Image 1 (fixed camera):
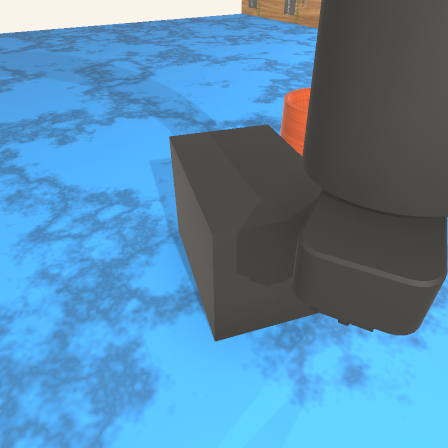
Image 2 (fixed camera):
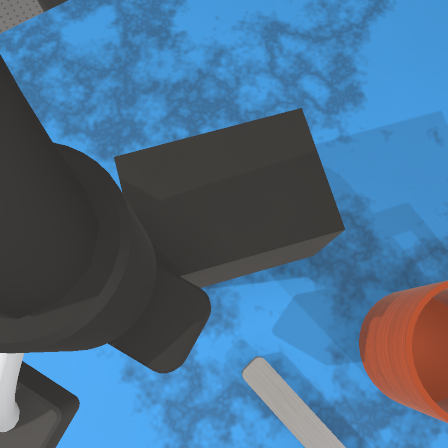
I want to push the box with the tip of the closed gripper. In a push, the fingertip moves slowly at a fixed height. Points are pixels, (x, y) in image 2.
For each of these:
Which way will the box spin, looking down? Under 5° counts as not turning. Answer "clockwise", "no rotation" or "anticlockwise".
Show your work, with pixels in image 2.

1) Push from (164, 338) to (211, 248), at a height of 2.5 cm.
Center of mass: (226, 212)
The line of the push goes through the center of mass.
The fingertip meets that side 43° from head-on, so it slides along it, and the force ends up left of the center of mass.
That turns it clockwise.
Answer: clockwise
